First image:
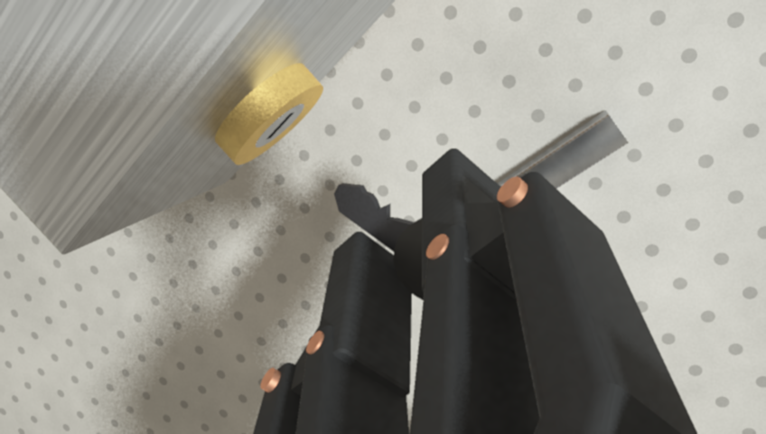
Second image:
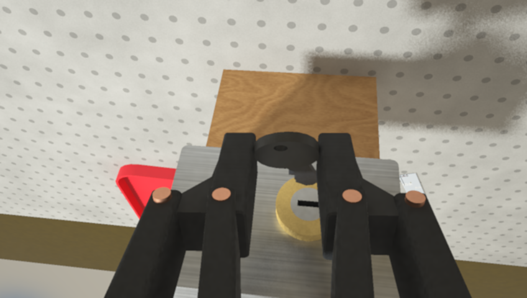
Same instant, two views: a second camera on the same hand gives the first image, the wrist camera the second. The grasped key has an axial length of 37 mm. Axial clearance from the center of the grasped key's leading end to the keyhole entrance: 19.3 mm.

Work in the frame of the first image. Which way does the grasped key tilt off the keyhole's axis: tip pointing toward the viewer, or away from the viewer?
Away

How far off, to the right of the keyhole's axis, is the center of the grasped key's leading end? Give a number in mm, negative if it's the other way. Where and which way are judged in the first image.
+0.4

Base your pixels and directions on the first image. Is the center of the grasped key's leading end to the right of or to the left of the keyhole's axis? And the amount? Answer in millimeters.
0.4 mm right

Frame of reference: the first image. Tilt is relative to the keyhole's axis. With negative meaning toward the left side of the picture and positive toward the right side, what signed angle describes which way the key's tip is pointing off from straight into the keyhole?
-11°

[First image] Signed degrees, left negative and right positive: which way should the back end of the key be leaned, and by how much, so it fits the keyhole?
-11°

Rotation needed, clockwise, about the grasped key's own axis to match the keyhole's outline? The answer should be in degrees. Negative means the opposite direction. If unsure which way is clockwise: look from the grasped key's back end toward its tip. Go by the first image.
+4
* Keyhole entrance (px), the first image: (280, 125)
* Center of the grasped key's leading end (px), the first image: (338, 188)
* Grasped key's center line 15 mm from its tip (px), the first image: (391, 226)
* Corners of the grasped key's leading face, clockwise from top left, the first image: (338, 184), (343, 182), (338, 191), (333, 193)
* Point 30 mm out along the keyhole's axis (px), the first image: (368, 224)
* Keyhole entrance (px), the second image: (308, 203)
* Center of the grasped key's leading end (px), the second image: (309, 182)
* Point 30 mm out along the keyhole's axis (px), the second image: (312, 167)
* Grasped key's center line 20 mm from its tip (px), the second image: (293, 161)
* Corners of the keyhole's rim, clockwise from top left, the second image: (297, 200), (319, 201), (319, 207), (297, 205)
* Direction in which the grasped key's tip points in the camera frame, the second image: [0.34, 0.41, 0.85]
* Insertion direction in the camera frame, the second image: [0.05, 0.53, 0.85]
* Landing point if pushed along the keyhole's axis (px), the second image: (307, 204)
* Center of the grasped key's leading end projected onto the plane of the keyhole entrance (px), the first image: (280, 124)

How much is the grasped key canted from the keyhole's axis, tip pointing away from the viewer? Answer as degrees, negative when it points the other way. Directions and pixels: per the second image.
+9

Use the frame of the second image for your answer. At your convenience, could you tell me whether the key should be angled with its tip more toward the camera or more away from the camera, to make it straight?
Toward
